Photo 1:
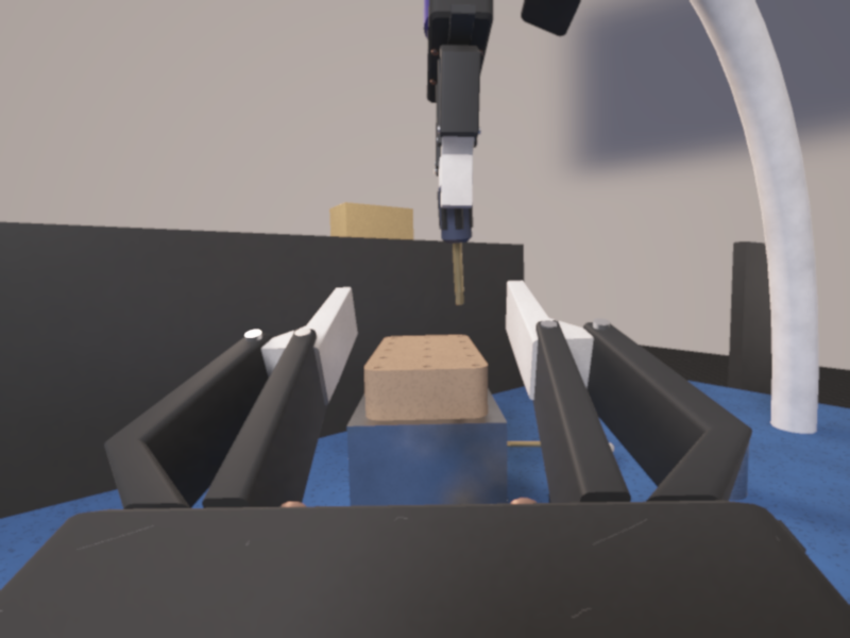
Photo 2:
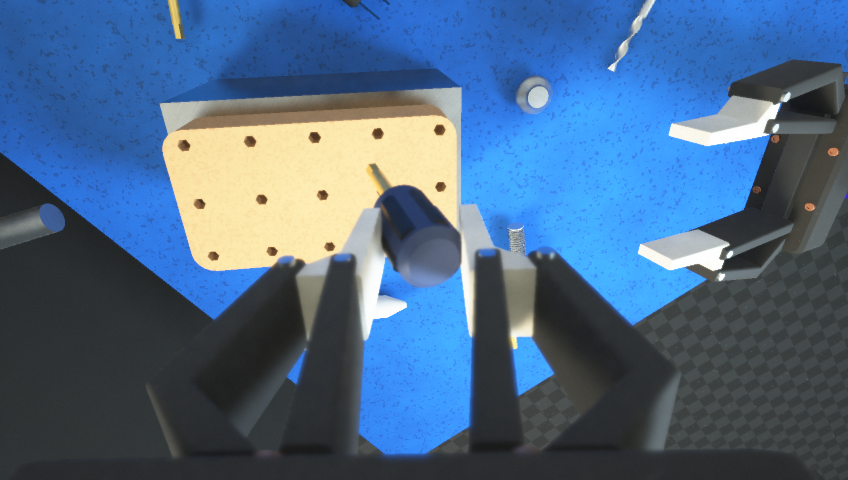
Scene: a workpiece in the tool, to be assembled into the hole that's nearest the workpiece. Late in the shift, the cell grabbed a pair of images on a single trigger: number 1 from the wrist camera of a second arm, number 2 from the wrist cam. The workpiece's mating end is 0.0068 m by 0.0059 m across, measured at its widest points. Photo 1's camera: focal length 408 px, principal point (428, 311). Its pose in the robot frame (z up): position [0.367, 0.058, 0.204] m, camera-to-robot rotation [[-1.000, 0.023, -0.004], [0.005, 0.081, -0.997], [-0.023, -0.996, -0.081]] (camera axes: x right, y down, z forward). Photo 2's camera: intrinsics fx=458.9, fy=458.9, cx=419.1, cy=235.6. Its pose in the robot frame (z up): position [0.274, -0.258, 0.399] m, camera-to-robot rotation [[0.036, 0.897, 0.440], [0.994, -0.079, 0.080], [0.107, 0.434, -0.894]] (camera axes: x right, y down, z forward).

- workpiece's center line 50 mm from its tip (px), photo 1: (456, 239)
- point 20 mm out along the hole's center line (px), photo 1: (470, 330)
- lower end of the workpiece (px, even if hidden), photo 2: (372, 169)
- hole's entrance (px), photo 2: (377, 133)
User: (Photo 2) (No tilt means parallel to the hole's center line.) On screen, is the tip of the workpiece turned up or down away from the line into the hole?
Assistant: up
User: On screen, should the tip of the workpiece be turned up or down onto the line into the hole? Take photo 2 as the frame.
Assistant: down
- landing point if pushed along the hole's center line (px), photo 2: (371, 147)
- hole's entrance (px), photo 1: (470, 355)
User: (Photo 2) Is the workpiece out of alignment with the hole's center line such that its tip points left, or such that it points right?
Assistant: left
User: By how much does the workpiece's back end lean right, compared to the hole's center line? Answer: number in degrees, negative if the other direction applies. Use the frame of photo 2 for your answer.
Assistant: 12
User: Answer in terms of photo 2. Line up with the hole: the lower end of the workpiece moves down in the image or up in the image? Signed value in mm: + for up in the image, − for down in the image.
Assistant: 7.6
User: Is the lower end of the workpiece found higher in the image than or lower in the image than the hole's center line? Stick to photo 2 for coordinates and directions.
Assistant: lower
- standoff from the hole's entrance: 40.4 mm
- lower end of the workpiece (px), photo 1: (459, 303)
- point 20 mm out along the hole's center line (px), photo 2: (378, 142)
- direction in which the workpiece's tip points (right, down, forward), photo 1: [0.07, 0.96, 0.28]
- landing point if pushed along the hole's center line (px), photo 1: (460, 354)
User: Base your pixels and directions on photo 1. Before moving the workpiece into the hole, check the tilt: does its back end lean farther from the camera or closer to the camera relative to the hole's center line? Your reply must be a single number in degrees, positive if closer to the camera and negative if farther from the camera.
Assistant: 12
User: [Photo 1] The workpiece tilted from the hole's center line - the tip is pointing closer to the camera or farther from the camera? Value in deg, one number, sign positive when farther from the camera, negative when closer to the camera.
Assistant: 12
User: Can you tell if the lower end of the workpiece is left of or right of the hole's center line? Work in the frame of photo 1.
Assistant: left
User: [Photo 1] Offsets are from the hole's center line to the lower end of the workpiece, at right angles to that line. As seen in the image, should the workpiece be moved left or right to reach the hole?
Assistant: Right
